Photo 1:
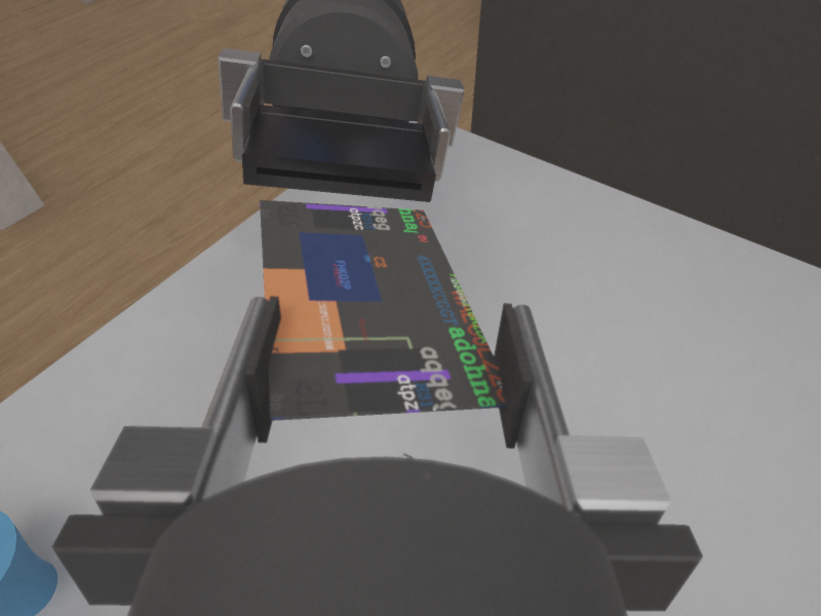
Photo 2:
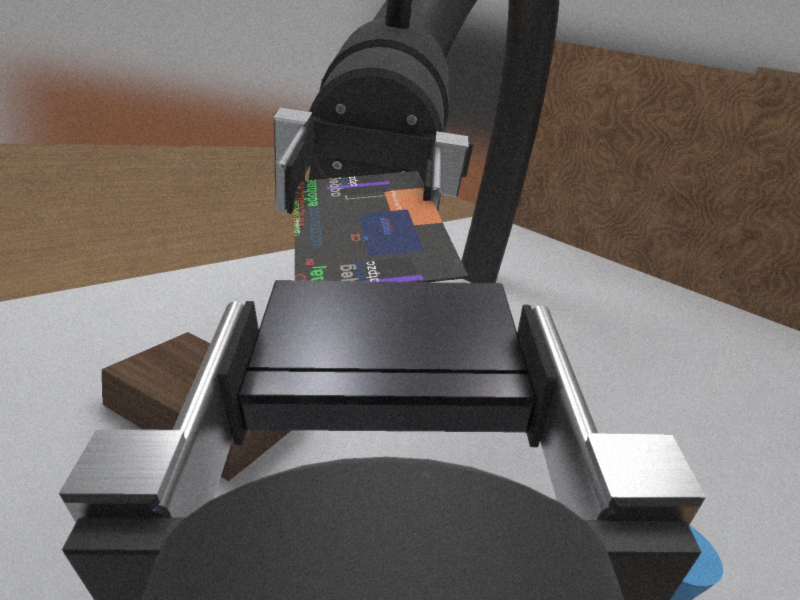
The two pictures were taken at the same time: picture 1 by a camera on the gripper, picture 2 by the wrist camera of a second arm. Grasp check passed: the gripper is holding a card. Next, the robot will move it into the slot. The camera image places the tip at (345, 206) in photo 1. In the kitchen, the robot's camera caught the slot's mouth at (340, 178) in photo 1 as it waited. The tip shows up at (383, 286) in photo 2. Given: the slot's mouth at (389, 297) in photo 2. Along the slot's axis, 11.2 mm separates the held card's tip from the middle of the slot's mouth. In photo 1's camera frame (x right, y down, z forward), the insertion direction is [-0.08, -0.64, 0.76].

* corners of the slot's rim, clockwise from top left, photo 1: (256, 167), (421, 183), (420, 190), (256, 173)
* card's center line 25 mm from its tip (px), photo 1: (357, 249)
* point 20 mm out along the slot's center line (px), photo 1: (339, 208)
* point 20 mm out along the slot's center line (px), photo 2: (389, 261)
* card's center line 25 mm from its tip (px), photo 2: (373, 246)
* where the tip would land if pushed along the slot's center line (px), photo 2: (382, 308)
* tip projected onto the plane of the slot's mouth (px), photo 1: (345, 189)
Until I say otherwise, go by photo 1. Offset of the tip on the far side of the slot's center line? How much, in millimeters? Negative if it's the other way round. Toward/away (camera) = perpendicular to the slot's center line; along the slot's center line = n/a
+3.9
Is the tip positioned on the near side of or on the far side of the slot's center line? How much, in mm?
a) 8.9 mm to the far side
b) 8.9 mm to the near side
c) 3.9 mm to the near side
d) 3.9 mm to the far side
d
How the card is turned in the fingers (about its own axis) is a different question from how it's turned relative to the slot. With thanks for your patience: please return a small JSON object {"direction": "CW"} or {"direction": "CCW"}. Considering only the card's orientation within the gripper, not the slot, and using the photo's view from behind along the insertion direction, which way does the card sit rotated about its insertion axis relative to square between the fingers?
{"direction": "CW"}
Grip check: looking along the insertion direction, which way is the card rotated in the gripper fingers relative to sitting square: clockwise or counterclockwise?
Clockwise
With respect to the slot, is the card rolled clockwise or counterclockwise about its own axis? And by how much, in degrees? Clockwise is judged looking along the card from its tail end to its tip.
3° clockwise
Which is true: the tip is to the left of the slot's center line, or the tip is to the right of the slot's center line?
right
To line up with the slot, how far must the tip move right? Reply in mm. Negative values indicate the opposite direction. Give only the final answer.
-1.7
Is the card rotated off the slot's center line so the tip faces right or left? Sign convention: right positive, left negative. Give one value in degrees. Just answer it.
-9
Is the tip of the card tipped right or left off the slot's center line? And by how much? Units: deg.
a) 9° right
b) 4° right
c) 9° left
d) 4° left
c
